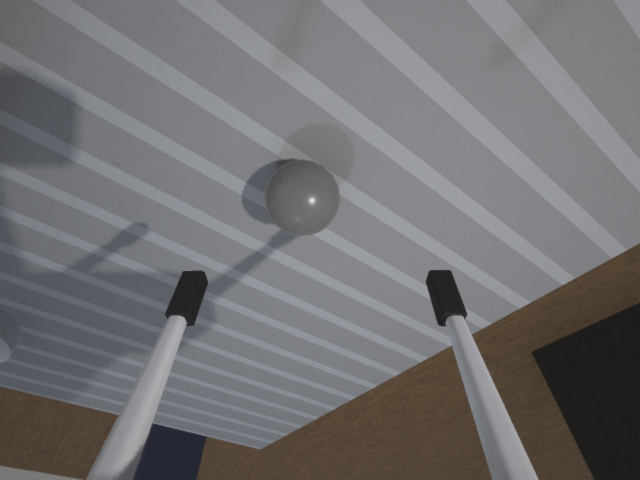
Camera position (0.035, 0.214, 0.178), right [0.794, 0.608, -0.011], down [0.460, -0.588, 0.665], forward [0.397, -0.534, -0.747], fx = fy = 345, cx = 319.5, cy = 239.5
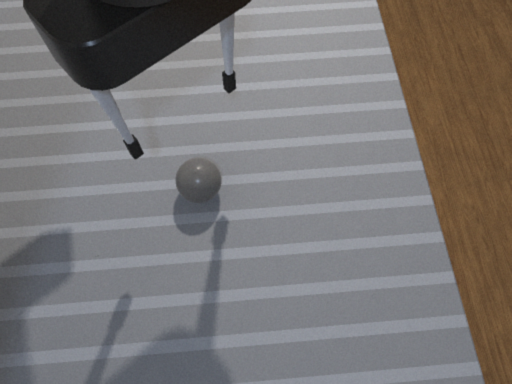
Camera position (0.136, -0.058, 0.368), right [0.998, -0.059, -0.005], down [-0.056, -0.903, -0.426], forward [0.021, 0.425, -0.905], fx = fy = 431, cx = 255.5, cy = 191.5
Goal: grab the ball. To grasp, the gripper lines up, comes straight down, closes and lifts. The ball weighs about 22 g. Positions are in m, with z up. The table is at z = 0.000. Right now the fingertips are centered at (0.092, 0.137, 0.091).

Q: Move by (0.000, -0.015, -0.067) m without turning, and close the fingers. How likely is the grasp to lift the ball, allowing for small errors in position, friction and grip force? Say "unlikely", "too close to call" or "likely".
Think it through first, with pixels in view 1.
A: Open fingertips: (226, 199) and (377, 198)
Their height above the table: 0.024 m
Way in: clear.
The fingers overlap it by 0.017 m from their tips.
Width at the pads: 0.040 m
Once gripped, the pads press on it about 10° from head-on.
Weight: about 22 g
Center of mass: (302, 198), 0.002 m horizontally from the middle of where it's gripped
The pads can hold that.
Answer: likely
